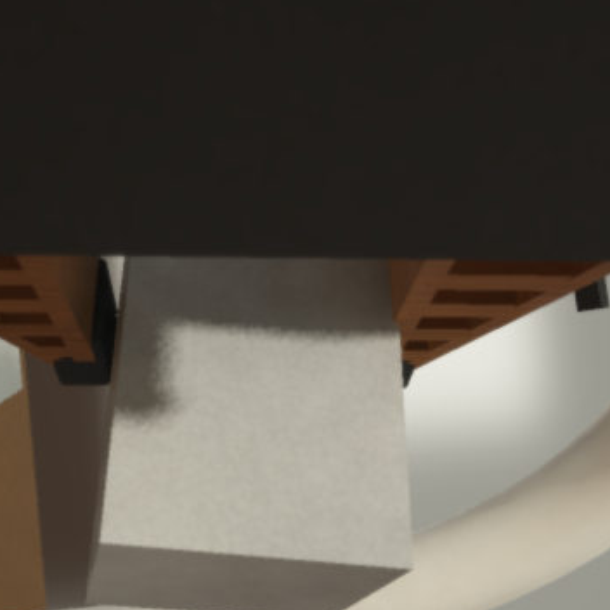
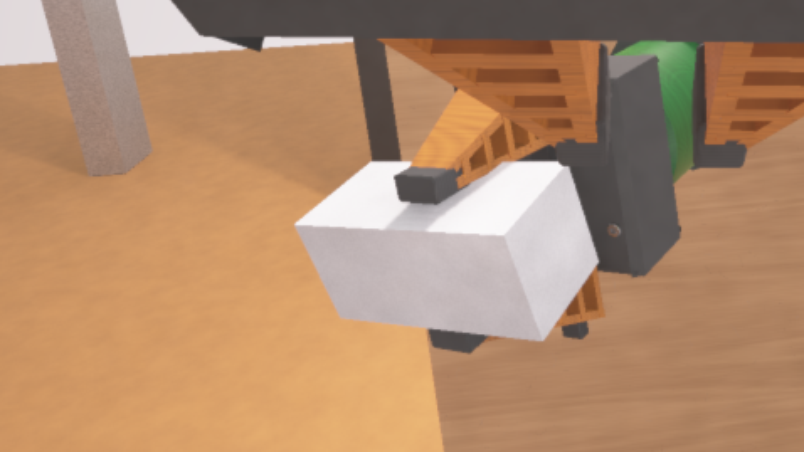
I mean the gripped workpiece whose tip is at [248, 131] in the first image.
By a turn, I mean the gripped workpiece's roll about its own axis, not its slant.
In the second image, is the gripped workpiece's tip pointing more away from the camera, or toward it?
toward
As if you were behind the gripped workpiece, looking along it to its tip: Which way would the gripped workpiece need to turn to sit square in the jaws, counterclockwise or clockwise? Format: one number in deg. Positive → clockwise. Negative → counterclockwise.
-11
